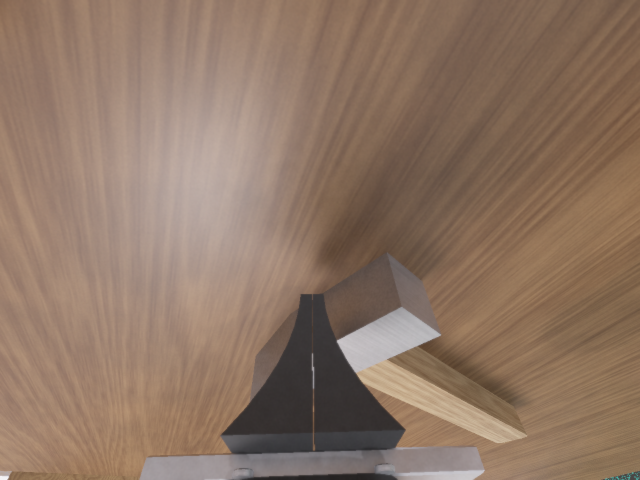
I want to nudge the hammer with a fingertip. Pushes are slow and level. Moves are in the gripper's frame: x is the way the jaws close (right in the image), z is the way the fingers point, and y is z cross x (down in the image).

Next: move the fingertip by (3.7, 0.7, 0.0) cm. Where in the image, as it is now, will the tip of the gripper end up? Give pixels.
(401, 311)

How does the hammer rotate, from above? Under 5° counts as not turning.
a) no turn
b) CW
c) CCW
b
